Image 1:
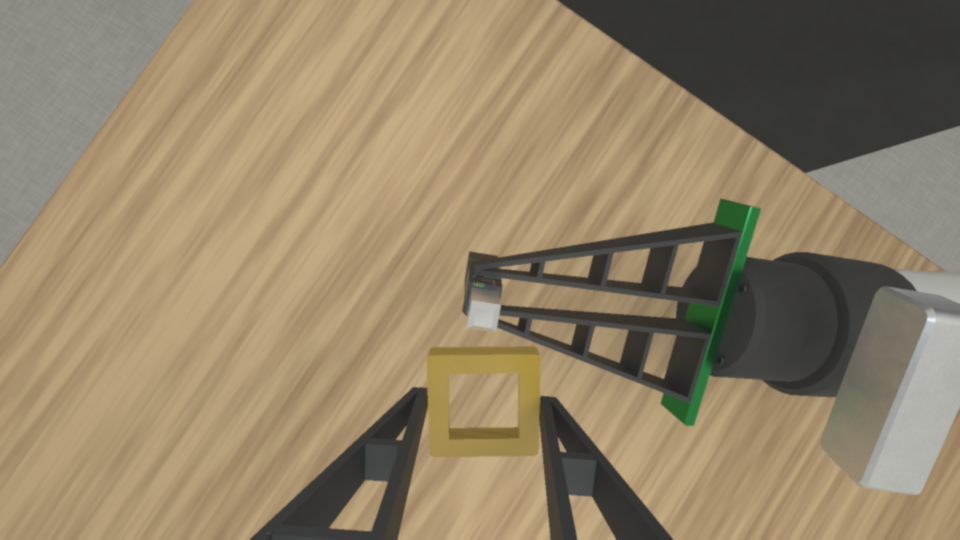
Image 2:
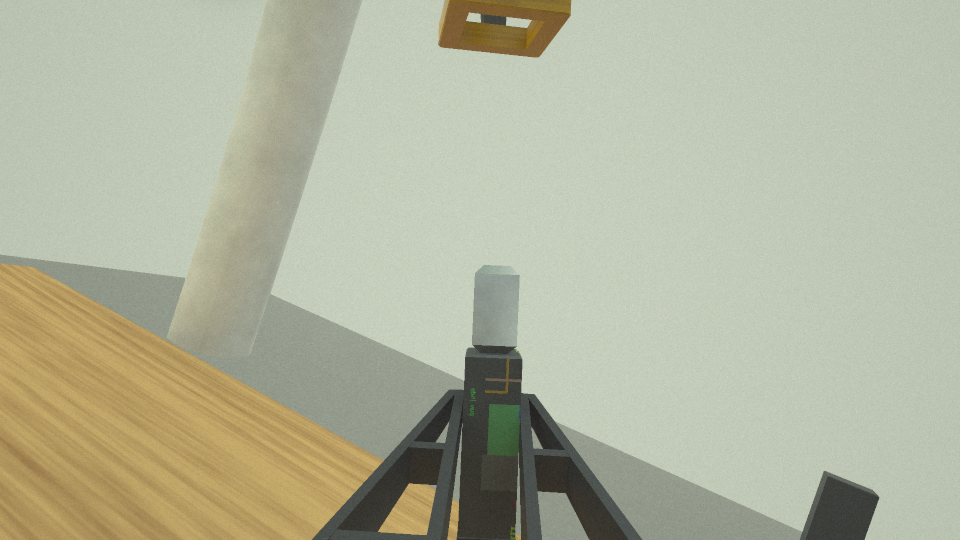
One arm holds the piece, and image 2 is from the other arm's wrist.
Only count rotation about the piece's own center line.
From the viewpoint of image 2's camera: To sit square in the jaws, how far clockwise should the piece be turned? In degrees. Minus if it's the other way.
-3.6
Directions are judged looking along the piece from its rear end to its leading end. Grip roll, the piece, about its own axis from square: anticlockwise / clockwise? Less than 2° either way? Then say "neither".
anticlockwise
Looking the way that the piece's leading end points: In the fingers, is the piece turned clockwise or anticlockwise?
anticlockwise
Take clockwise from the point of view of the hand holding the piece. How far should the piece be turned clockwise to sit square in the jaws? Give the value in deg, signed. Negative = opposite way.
3.6
